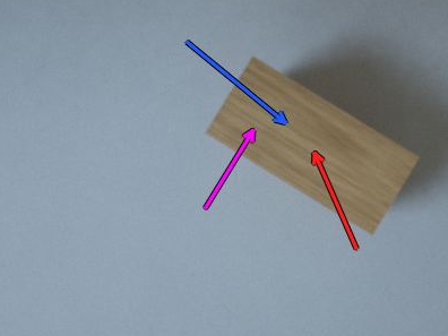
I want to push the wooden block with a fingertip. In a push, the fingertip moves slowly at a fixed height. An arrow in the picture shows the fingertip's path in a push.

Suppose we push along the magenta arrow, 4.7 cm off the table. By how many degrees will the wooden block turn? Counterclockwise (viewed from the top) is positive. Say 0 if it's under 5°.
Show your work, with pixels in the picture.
The push goes from [205, 207] to [253, 130].
In the picture, it goes mostly up.
The center of mass is at [312, 147].
The push's line passes left of the center of mass.
Pushing up, left of the center of mass, turns it clockwise.
Answer: -21
